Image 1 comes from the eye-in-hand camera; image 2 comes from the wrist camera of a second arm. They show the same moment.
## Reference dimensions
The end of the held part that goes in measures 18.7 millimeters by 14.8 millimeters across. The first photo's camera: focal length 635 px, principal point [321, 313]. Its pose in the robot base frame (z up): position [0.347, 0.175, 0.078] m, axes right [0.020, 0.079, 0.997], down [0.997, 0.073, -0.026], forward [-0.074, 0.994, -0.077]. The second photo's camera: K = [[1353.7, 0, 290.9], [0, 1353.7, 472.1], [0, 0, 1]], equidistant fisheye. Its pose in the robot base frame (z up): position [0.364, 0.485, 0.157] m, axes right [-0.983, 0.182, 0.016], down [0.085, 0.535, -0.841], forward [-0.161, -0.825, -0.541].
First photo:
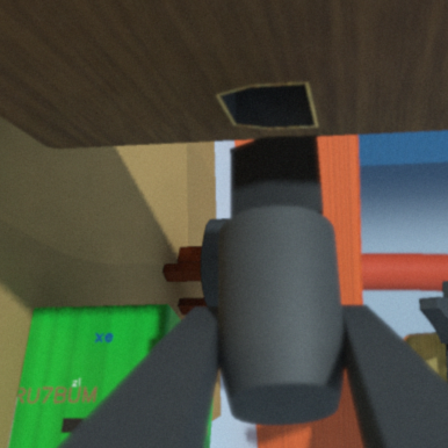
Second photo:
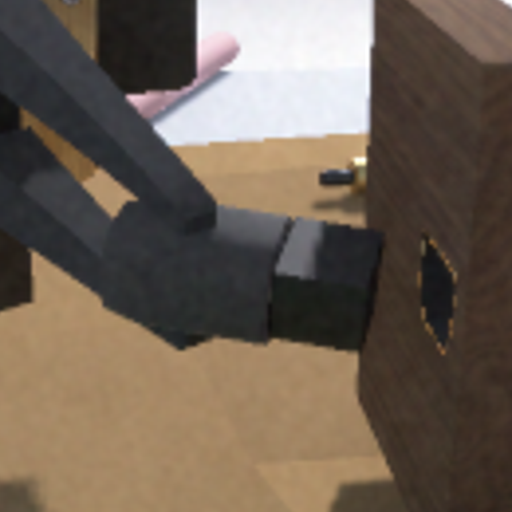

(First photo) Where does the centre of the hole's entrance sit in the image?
[269, 108]

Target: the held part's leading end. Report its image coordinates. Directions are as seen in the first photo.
[274, 170]

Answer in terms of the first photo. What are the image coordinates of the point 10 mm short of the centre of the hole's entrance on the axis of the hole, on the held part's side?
[270, 162]

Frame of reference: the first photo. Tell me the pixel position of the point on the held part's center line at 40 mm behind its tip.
[283, 378]

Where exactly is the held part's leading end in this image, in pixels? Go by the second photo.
[372, 296]

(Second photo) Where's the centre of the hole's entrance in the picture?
[436, 294]

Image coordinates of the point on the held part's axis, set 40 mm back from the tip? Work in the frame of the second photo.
[142, 258]

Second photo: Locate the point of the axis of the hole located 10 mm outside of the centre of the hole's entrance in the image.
[379, 297]

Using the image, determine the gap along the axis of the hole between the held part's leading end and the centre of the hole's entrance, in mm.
11.3 mm

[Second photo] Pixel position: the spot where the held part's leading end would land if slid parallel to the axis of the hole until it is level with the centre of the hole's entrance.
[437, 292]

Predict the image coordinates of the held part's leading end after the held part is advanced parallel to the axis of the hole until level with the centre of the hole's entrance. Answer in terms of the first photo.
[273, 110]

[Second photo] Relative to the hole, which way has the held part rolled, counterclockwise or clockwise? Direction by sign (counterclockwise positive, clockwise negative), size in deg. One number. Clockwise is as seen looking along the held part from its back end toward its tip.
-8

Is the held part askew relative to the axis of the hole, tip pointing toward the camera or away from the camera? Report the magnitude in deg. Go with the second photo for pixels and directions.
Toward, 17 degrees

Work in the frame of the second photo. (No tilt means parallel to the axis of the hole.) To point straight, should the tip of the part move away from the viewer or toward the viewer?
away

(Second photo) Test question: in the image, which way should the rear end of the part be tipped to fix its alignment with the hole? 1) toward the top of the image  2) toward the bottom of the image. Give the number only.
2

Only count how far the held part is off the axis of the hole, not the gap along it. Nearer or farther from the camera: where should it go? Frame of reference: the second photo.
farther
